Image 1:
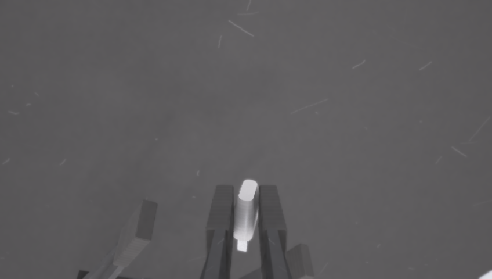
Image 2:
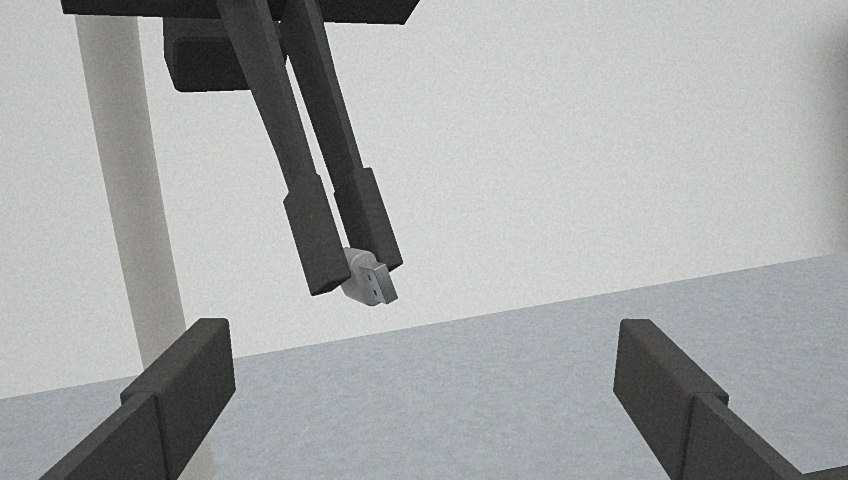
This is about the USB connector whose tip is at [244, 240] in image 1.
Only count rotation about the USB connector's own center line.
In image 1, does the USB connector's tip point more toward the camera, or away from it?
away

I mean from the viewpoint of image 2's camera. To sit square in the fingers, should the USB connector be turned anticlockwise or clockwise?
clockwise
